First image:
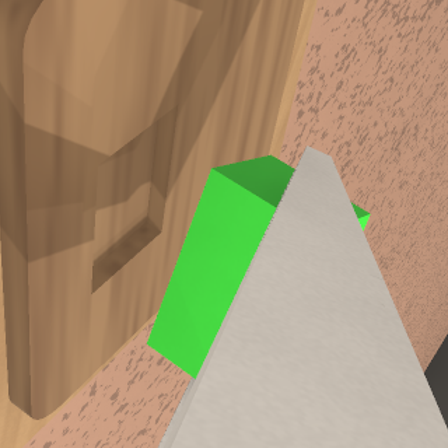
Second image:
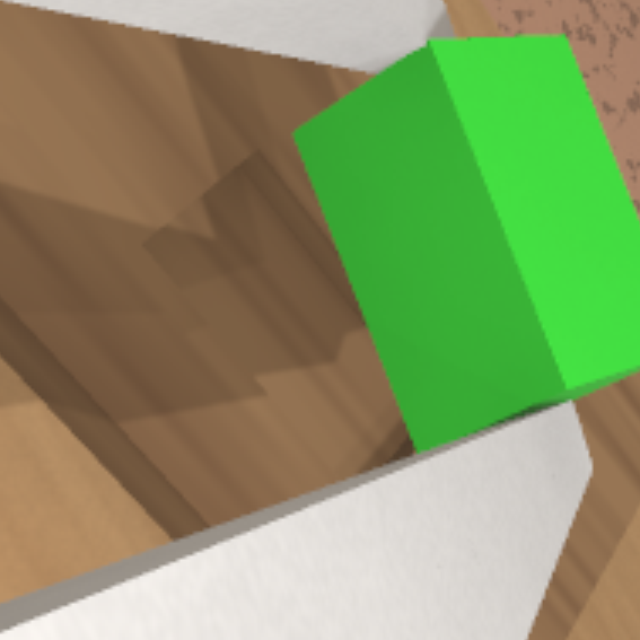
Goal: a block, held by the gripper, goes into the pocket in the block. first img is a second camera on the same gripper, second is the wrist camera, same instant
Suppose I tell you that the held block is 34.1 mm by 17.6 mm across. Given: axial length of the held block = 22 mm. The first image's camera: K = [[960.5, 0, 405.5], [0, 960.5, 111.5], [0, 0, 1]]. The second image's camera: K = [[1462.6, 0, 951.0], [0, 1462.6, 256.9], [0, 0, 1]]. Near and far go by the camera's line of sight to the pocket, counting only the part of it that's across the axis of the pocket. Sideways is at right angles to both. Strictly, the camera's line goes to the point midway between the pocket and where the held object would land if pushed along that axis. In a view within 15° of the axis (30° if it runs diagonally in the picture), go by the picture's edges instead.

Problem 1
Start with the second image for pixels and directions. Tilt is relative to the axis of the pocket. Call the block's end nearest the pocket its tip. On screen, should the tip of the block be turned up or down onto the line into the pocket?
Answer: up
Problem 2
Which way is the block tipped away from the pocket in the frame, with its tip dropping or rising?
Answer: dropping
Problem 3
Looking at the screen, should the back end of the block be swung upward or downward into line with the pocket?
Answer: downward
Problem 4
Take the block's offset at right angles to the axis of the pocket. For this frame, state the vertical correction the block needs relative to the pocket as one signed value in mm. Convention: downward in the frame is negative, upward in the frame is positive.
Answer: -0.8 mm
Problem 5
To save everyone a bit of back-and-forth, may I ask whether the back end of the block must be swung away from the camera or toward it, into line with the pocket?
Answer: Away
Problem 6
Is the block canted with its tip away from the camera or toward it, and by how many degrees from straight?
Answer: Tip away from the camera, 6°
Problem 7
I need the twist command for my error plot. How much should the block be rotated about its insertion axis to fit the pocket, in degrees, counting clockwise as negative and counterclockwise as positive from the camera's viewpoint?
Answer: 27°
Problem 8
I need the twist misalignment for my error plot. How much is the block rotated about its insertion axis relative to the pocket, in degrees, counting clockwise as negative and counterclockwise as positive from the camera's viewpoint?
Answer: -27°
